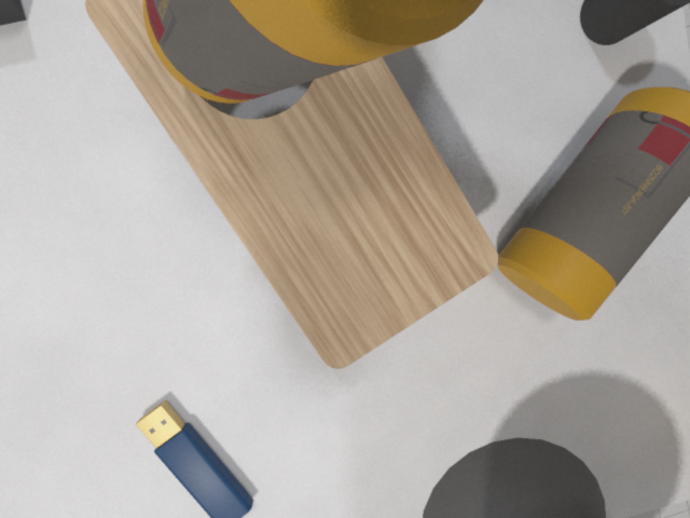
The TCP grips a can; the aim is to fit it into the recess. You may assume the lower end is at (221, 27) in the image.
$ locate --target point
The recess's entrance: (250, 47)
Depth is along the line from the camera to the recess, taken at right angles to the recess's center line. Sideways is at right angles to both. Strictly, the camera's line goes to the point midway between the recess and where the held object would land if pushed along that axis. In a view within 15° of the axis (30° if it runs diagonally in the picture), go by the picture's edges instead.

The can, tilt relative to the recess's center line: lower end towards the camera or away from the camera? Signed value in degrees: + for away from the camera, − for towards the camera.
17
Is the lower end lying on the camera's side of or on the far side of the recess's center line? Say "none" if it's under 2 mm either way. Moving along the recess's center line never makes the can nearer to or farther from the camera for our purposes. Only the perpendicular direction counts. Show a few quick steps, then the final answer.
Lower end at (221, 27), recess at (250, 47)
Gap along the axis ≈ 10.3 mm
Pushed straight in, it lands at (229, 44)
Its miss has a component of 10.3 px away from the camera
Scale that way ≈ 3.99 px/mm
Offset = 10.3 / 3.99 = 2.6 mm
Final answer: far side
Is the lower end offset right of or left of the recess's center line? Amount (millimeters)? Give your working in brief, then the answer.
Lower end at (221, 27), recess at (250, 47)
Gap along the axis ≈ 10.3 mm
Pushed straight in, it lands at (229, 44)
Its miss has a component of 17.9 px left
Scale that way ≈ 3.77 px/mm
Offset = 17.9 / 3.77 = 4.7 mm
Final answer: left, 4.7 mm
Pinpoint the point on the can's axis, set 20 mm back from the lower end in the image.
(243, 2)
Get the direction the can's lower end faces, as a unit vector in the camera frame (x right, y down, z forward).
[-0.45, -0.23, 0.86]
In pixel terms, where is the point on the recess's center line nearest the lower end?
(244, 30)
